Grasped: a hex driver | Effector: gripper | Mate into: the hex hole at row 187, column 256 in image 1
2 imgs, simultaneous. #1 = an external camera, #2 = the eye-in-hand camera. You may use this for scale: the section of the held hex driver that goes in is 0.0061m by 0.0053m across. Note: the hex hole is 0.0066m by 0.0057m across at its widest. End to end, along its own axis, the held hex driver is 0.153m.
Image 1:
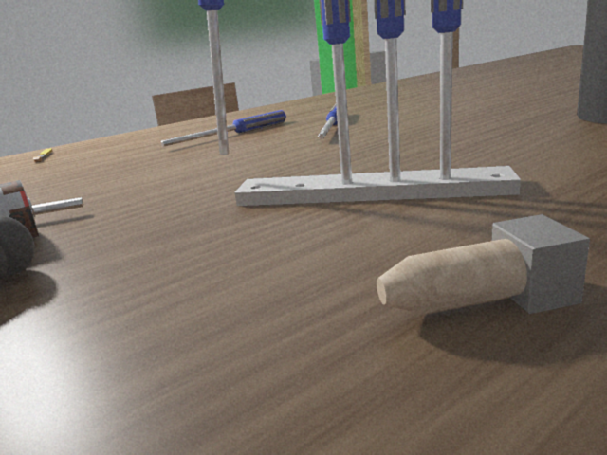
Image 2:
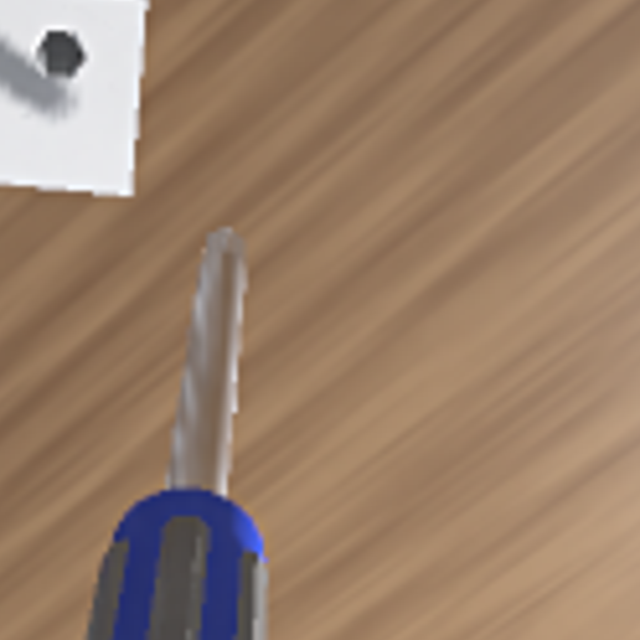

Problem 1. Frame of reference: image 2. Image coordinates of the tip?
(224, 248)
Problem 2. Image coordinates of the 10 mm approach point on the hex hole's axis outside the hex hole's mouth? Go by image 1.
(253, 171)
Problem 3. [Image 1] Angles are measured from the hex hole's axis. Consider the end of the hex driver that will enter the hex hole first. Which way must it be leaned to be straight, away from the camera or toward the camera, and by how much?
Toward the camera, 5°
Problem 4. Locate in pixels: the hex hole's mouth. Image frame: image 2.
(59, 54)
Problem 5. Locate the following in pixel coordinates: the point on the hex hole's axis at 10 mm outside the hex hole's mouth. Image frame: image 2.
(57, 76)
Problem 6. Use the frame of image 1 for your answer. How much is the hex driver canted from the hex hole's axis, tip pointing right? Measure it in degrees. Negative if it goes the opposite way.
-4
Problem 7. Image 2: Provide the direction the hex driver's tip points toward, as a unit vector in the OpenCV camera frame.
[0.00, -0.53, 0.85]
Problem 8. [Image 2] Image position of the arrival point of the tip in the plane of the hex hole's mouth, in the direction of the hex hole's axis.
(218, 201)
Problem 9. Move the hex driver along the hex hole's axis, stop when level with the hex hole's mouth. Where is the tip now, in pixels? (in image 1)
(228, 180)
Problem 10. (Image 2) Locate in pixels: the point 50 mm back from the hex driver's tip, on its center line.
(207, 395)
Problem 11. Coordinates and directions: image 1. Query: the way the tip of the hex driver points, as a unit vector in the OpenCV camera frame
[0.01, 0.90, 0.43]
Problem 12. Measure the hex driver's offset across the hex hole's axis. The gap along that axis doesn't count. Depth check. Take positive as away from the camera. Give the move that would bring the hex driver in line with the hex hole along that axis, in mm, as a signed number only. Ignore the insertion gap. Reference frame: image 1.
-24.8
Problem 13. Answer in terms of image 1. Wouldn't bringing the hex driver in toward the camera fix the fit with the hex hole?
Yes
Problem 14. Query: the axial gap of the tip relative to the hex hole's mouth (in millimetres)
17.5 mm
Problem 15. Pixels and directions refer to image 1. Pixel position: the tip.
(224, 154)
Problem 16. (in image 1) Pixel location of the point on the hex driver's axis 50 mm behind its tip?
(217, 73)
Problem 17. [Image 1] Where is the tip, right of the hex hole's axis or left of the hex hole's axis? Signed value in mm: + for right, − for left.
-16.4
